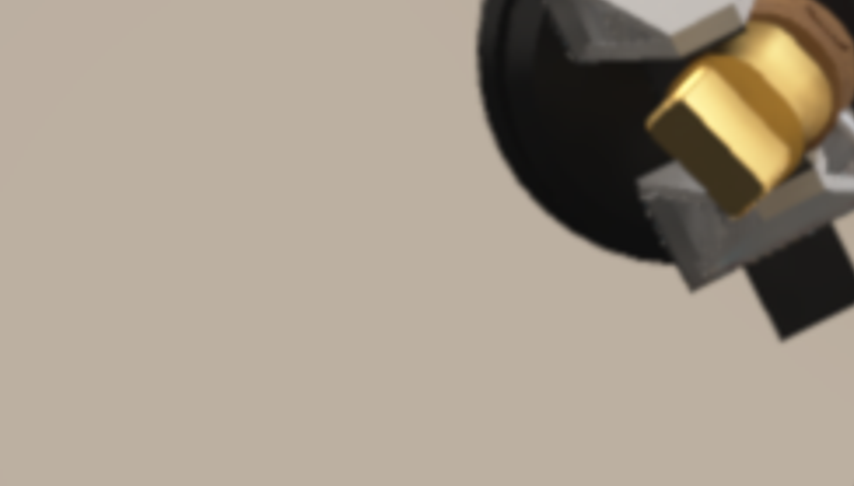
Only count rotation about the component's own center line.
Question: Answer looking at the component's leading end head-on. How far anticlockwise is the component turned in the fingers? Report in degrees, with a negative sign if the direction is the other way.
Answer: +17
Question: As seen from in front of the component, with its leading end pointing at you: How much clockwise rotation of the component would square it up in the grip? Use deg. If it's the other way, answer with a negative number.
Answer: +17
